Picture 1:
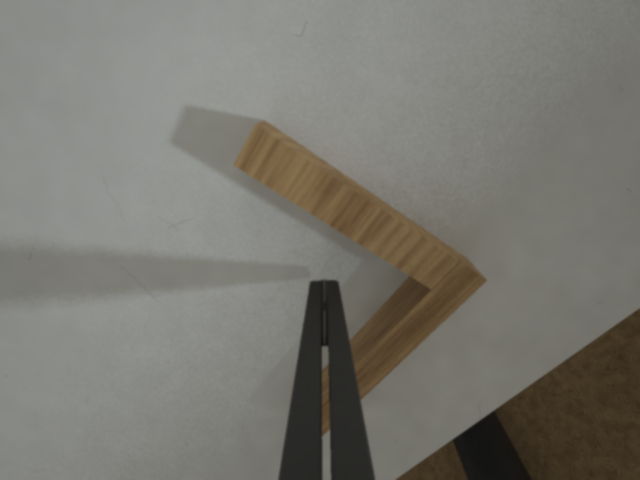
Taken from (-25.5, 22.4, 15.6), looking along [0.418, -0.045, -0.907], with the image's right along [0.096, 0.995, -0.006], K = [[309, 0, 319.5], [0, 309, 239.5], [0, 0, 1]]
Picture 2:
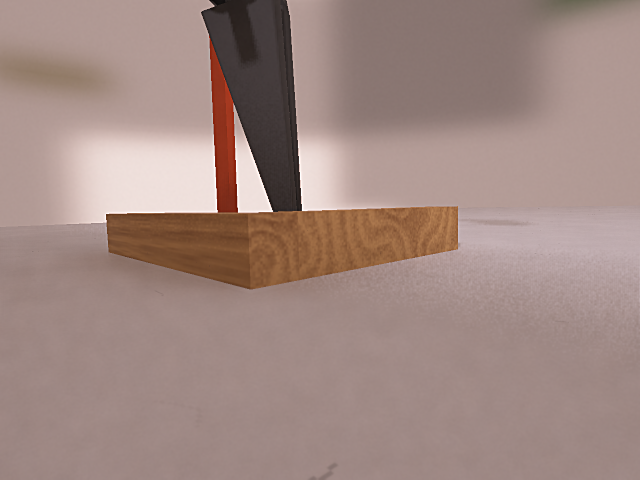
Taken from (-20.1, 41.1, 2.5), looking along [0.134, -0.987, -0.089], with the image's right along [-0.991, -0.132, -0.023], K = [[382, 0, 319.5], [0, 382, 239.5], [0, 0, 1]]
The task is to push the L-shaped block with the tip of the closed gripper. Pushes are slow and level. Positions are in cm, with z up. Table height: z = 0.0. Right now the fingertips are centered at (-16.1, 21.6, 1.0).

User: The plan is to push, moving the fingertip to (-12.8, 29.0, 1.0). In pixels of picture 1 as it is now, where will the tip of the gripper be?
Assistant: (454, 321)

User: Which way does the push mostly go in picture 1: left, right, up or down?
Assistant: right

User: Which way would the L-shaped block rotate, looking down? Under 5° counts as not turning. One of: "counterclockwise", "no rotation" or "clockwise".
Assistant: no rotation

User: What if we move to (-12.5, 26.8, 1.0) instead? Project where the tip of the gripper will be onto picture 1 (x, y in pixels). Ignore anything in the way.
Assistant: (415, 327)

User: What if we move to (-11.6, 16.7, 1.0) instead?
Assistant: (251, 350)
